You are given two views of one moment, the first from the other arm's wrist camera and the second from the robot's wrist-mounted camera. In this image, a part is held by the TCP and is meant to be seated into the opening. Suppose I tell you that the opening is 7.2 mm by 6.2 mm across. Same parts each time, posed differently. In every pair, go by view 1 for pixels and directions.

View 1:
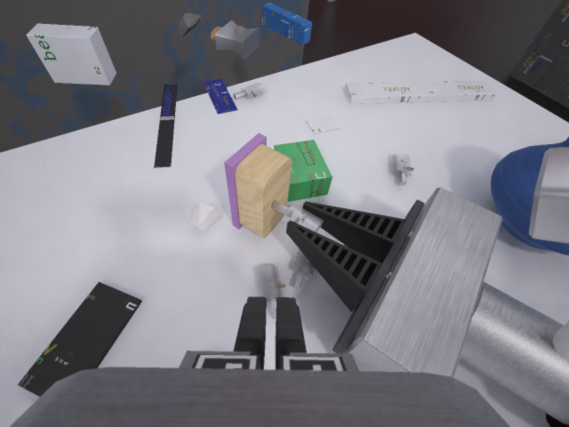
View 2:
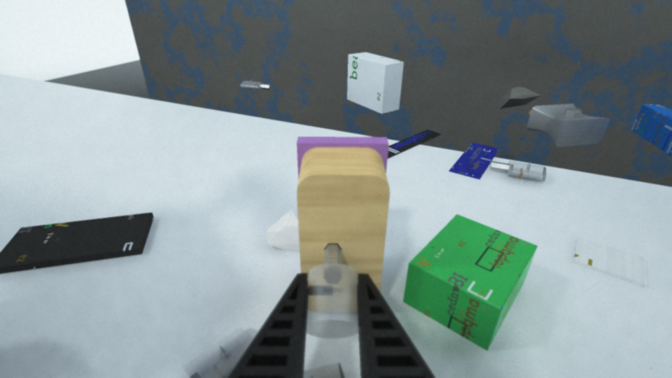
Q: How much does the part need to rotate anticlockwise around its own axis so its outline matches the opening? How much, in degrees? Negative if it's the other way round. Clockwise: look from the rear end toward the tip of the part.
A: 0.0
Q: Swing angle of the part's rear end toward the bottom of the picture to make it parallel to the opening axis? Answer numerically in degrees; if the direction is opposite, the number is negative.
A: 0.0
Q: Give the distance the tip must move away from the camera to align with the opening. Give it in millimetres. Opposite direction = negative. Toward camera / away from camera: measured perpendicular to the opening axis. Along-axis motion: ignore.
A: 0.0
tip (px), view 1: (273, 203)
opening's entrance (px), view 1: (273, 203)
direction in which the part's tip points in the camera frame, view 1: [-0.82, -0.49, 0.28]

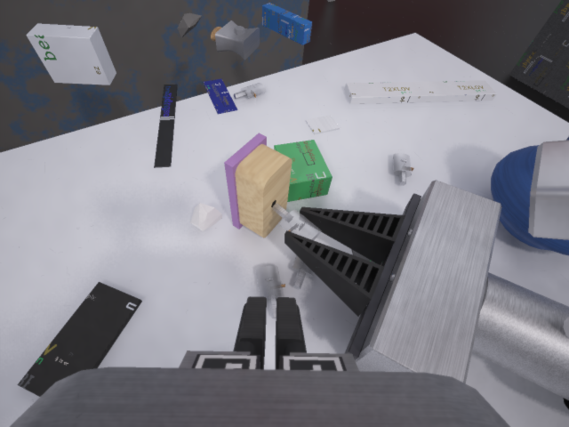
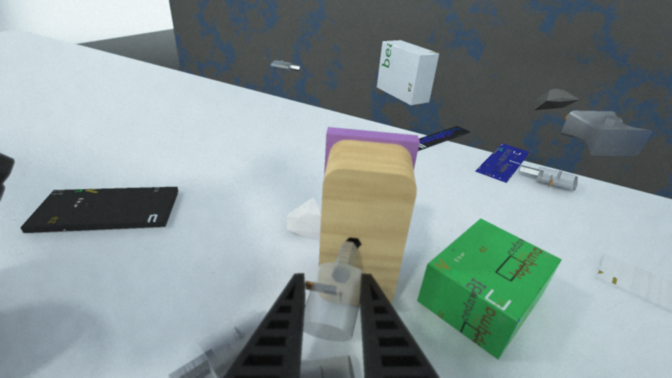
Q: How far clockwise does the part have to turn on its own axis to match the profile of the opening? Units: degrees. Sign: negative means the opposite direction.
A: +3.1
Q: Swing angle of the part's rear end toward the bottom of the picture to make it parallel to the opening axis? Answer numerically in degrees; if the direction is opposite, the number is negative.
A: -9.1
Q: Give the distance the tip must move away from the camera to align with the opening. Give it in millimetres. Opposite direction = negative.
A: +0.7
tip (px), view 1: (274, 206)
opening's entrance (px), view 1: (273, 203)
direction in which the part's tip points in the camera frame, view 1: [-0.73, -0.62, 0.29]

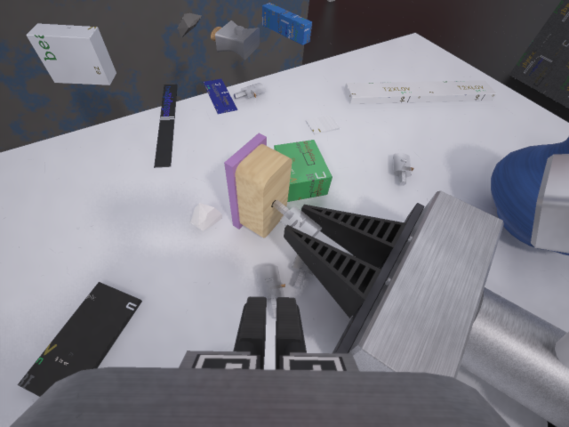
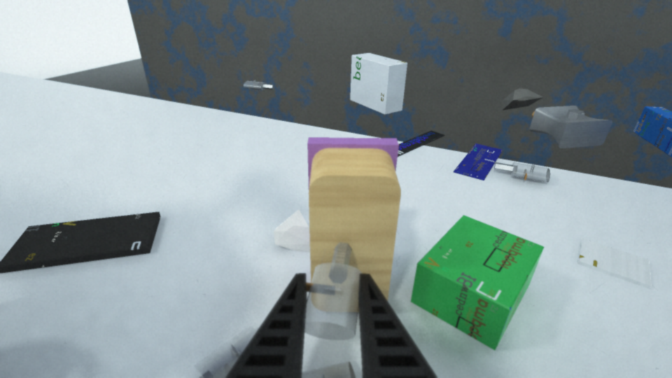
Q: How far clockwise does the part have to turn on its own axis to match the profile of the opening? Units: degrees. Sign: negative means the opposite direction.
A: -0.3
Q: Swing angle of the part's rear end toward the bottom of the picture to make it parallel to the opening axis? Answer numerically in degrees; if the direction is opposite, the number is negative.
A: -9.1
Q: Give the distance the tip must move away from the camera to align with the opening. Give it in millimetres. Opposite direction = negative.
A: +1.6
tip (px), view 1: (275, 203)
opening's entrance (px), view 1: (273, 203)
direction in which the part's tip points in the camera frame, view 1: [-0.72, -0.62, 0.30]

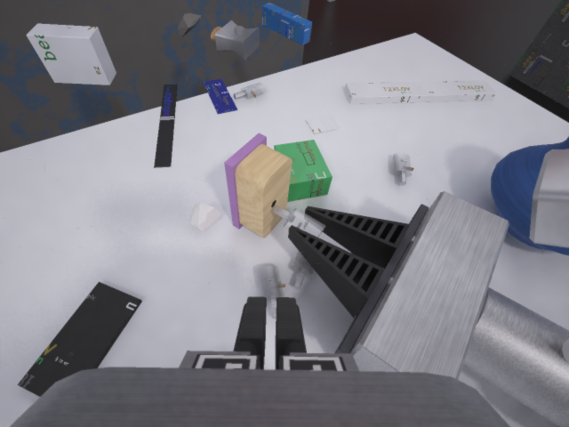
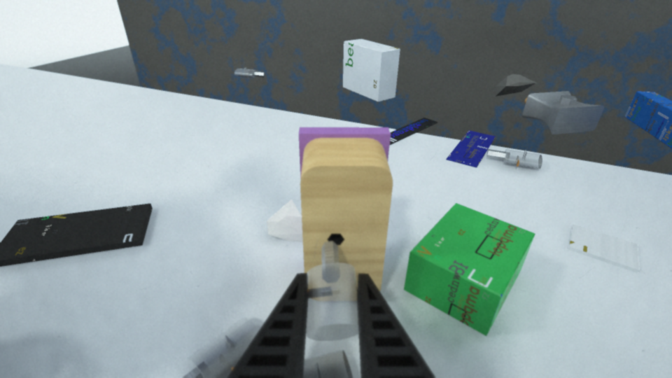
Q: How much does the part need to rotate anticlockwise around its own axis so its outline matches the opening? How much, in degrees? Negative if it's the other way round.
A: -7.8
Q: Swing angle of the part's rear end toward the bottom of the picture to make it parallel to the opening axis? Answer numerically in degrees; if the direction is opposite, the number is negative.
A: -0.2
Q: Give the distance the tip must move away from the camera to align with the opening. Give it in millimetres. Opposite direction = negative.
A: +0.8
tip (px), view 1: (275, 208)
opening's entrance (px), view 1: (273, 203)
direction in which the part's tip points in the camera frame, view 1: [-0.83, -0.50, 0.22]

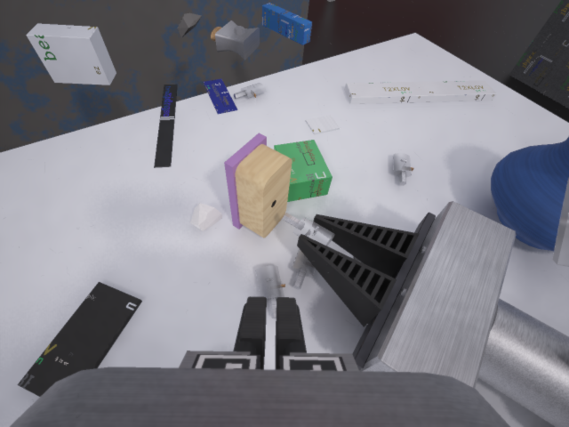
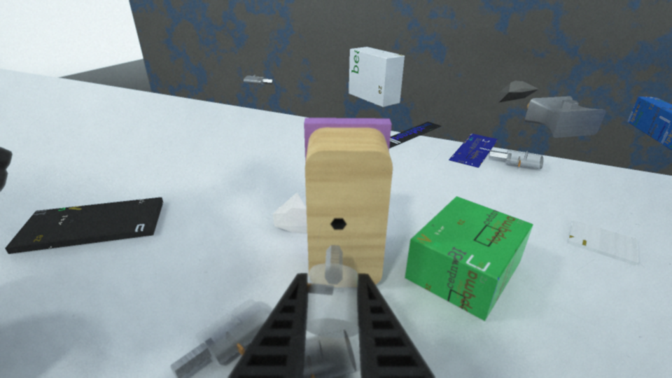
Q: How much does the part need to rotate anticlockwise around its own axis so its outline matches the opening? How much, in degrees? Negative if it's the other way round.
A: +6.0
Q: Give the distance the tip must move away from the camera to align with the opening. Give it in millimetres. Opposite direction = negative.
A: -3.0
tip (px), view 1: (284, 216)
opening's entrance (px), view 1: (273, 203)
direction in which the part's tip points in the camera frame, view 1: [-0.81, -0.49, 0.31]

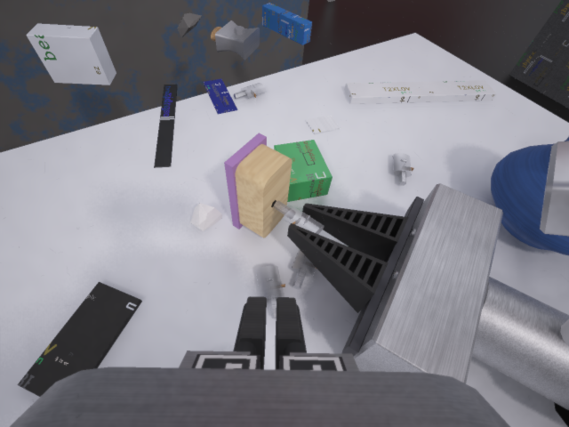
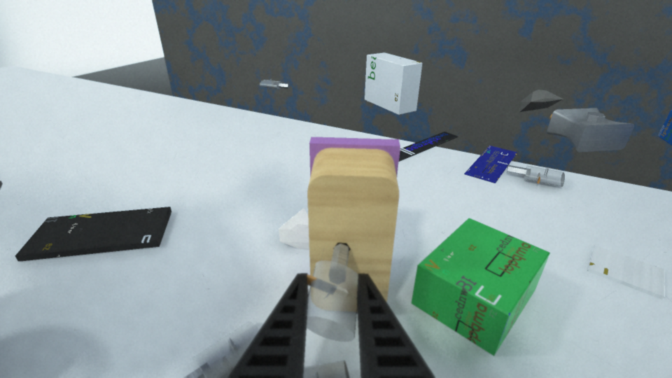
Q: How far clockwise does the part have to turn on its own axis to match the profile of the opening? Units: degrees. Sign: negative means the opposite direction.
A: -22.6
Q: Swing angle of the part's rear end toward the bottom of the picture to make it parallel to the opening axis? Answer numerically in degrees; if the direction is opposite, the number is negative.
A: -3.5
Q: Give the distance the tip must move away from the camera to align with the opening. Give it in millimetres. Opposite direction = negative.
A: +1.2
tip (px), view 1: (276, 204)
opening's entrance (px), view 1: (273, 203)
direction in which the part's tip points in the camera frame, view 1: [-0.78, -0.54, 0.31]
